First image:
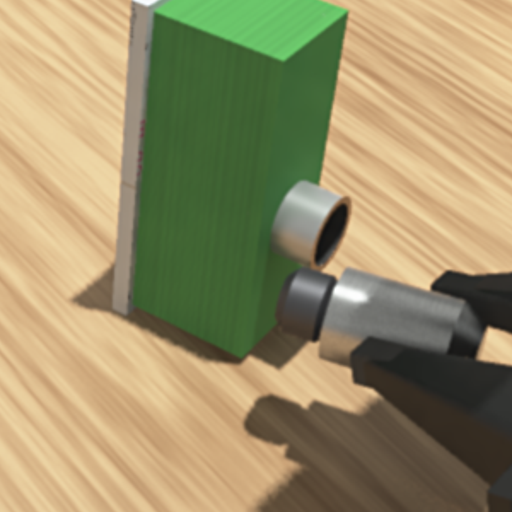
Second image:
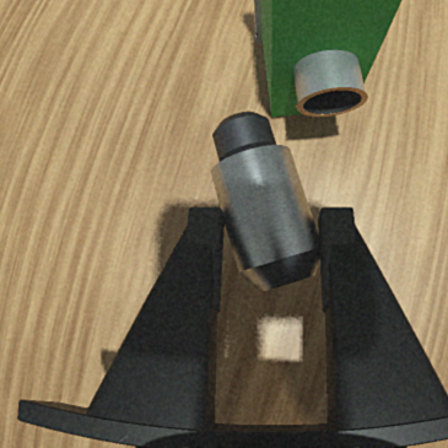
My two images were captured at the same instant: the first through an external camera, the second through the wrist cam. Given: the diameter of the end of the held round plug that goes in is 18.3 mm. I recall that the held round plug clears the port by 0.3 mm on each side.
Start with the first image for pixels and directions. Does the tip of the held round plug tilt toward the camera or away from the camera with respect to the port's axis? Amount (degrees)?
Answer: Toward, 8°

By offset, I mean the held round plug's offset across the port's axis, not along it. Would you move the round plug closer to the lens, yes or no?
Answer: No

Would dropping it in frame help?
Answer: No

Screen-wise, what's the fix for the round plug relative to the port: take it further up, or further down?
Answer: Take it further up on the screen.
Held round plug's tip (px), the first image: [283, 296]
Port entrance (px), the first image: [331, 234]
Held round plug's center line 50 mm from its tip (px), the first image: [472, 355]
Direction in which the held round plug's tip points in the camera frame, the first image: [-0.91, -0.29, 0.30]
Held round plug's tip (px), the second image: [238, 121]
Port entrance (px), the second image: [332, 102]
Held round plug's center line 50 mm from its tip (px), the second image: [286, 277]
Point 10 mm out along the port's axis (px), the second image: [337, 132]
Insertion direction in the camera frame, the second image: [-0.11, -0.95, 0.28]
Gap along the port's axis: 2.4 mm
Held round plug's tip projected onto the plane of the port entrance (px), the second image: [237, 113]
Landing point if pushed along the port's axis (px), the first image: [275, 293]
